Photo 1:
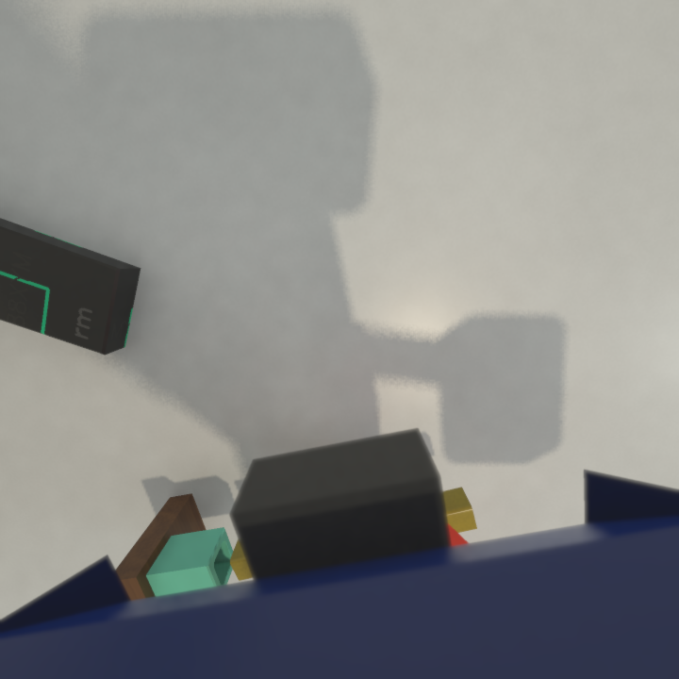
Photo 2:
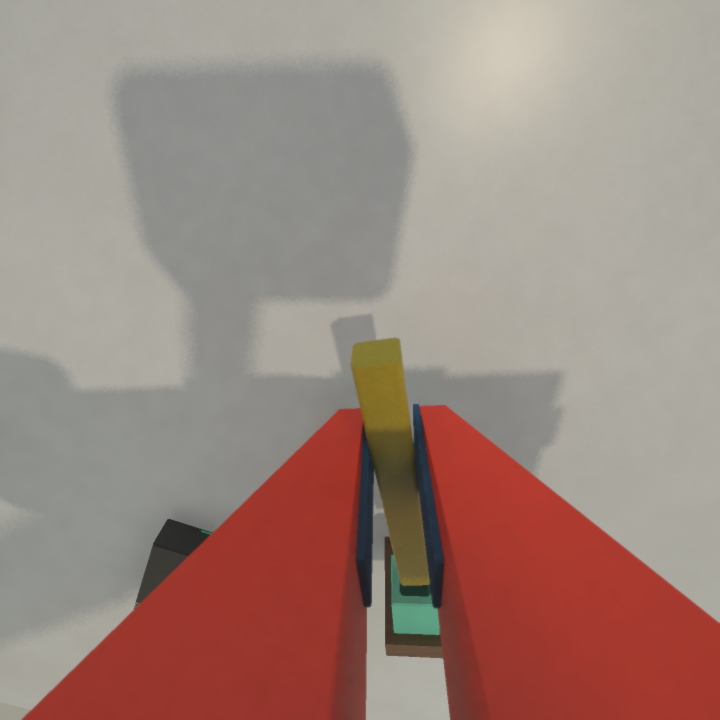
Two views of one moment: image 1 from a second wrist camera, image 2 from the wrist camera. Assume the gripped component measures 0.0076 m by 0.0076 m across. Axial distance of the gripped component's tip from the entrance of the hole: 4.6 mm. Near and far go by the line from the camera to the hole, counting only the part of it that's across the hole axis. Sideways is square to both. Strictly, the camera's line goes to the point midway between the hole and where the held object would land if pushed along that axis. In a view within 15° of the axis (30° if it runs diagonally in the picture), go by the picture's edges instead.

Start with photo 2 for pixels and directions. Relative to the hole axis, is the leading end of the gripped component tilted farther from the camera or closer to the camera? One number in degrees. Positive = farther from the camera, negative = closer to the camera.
1

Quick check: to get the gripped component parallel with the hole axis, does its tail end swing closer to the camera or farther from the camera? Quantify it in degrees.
farther, 1°

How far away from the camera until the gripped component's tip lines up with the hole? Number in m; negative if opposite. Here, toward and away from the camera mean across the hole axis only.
-0.0001

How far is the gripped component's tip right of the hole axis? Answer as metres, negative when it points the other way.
-0.0001
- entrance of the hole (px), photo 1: x=223, y=562
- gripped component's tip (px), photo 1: x=239, y=559
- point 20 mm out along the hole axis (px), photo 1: x=291, y=551
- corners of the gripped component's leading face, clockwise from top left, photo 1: x=238, y=537, x=248, y=556, x=239, y=582, x=229, y=561
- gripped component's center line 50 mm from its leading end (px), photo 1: x=412, y=519
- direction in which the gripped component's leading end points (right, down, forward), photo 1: [-0.96, 0.28, 0.10]
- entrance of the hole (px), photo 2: x=414, y=578
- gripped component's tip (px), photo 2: x=414, y=568
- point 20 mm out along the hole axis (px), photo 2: x=414, y=535
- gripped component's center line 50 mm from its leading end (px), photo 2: x=388, y=424
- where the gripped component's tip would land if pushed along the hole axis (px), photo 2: x=414, y=577
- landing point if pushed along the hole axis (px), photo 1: x=223, y=561
